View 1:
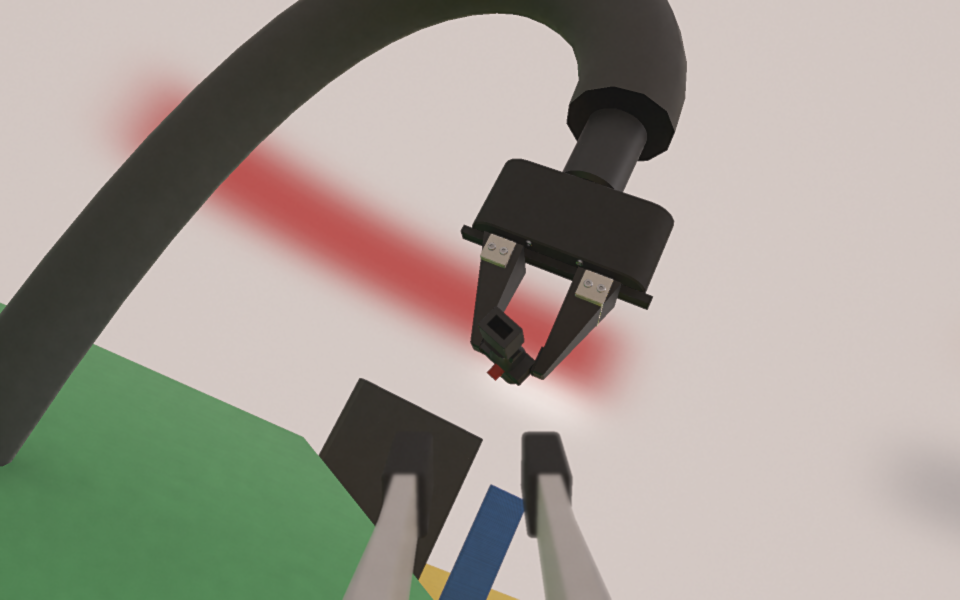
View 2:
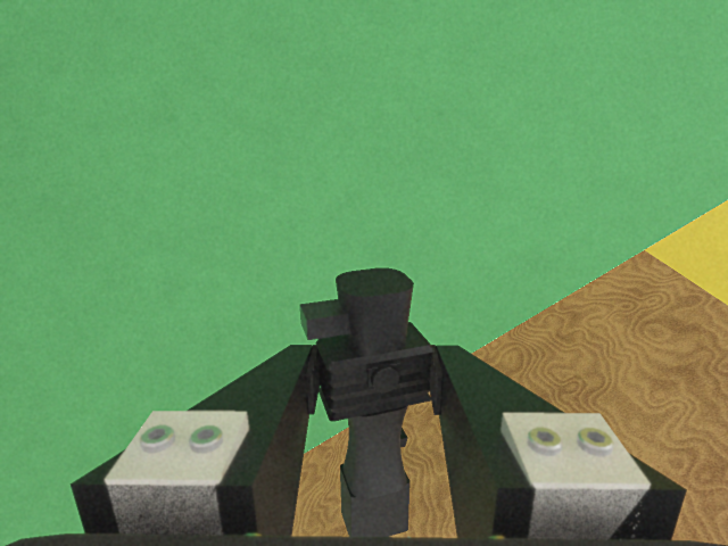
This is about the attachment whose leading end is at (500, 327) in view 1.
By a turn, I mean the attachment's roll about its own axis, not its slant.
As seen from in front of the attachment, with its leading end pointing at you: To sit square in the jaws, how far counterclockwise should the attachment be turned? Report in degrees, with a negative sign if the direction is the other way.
19
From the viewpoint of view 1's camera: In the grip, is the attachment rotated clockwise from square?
yes
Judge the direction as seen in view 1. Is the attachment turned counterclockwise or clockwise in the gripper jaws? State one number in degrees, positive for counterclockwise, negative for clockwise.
-19
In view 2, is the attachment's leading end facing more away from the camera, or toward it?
away
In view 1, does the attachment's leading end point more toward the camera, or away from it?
toward
